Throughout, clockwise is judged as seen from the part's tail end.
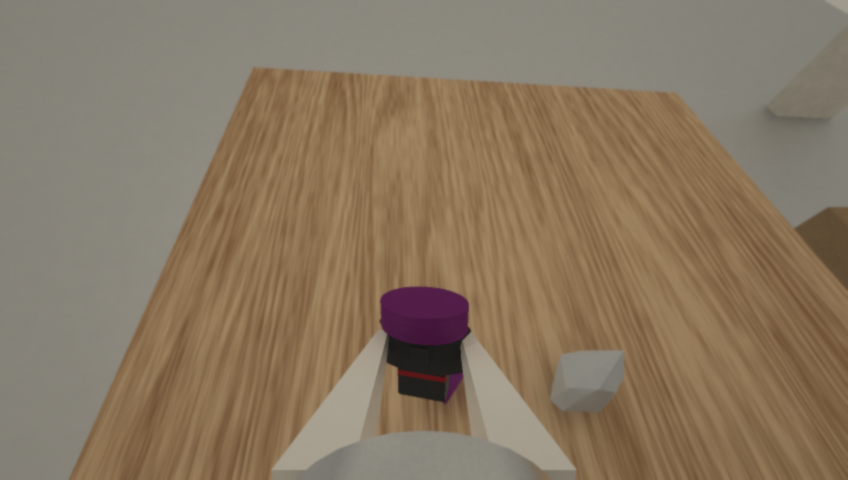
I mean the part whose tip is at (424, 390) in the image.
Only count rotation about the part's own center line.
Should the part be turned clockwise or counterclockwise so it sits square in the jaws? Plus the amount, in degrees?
counterclockwise, 14.0°
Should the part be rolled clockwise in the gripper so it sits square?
no
